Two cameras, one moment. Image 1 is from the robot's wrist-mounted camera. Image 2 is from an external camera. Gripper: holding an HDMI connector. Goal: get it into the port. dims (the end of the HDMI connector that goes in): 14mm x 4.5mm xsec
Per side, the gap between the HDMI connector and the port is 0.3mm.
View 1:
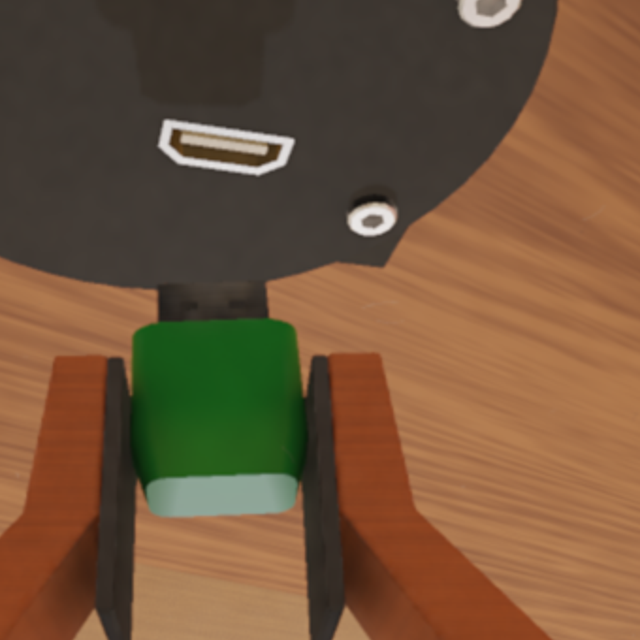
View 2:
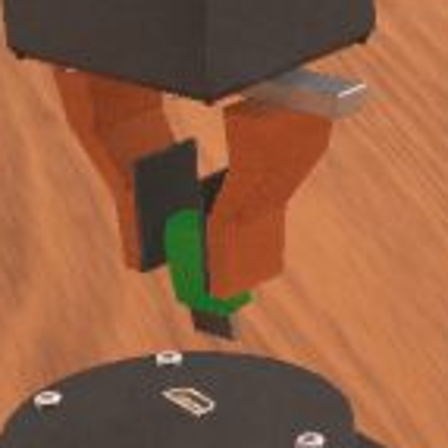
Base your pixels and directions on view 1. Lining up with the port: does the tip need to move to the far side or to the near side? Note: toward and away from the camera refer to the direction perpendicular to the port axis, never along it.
near side

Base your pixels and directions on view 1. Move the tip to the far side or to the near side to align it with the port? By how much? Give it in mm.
near side, 10.0 mm

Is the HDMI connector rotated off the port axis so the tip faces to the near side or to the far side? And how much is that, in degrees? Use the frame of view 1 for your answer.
far side, 8.5 deg

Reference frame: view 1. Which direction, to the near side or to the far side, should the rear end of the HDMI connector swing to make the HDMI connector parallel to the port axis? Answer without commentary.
far side

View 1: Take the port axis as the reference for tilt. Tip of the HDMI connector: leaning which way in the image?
Left

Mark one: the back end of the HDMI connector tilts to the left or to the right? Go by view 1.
right

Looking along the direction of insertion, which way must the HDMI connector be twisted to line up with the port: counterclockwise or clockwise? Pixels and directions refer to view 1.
clockwise

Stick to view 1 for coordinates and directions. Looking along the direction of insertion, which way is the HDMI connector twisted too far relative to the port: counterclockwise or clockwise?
counterclockwise
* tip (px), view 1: (212, 292)
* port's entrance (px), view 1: (224, 149)
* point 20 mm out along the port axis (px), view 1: (226, 276)
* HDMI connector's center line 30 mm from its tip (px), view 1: (221, 488)
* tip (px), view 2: (220, 332)
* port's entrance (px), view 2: (191, 399)
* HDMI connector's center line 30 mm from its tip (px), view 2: (198, 225)
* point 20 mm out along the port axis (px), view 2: (186, 327)
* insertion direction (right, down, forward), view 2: [0.10, 0.83, 0.55]
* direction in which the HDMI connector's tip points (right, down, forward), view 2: [0.23, 0.77, 0.60]
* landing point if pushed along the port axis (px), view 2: (223, 388)
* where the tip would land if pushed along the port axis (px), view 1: (211, 200)

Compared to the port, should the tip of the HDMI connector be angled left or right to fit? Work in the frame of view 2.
Left.

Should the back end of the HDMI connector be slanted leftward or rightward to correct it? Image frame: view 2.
It should be slanted rightward.
